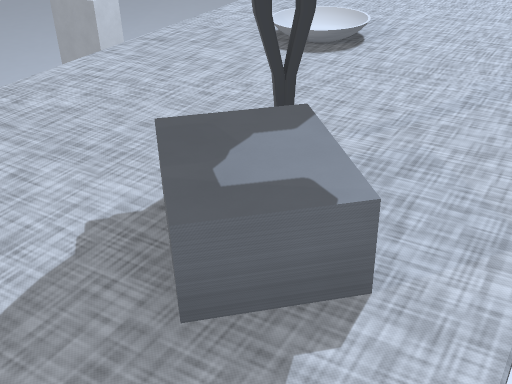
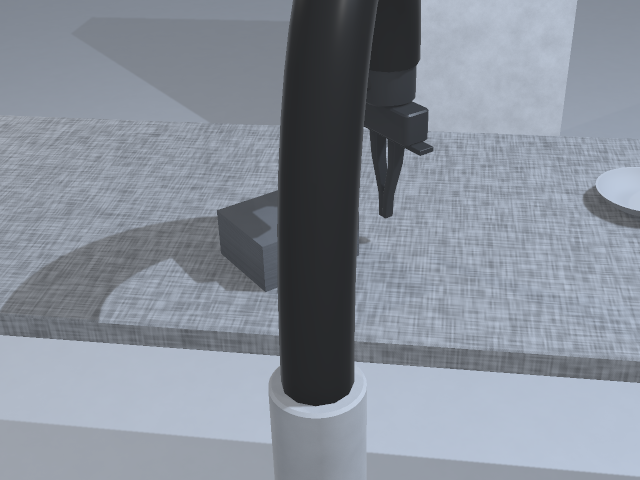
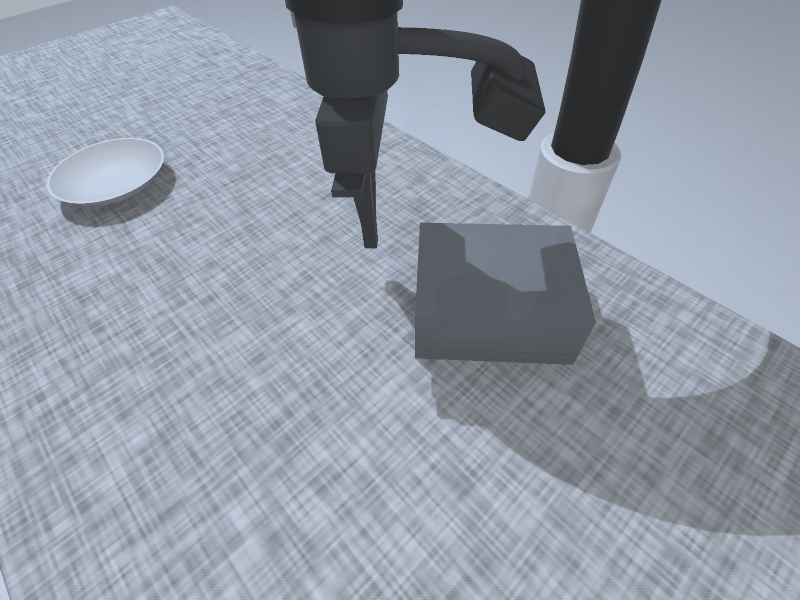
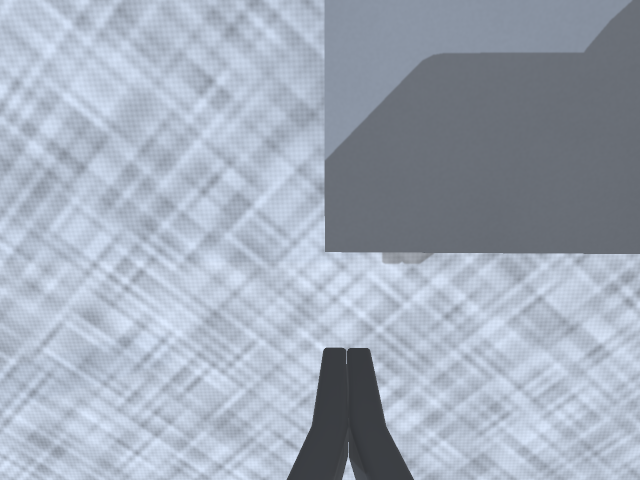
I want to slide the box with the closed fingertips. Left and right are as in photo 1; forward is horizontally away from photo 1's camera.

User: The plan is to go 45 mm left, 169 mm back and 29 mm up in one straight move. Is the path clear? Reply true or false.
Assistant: false
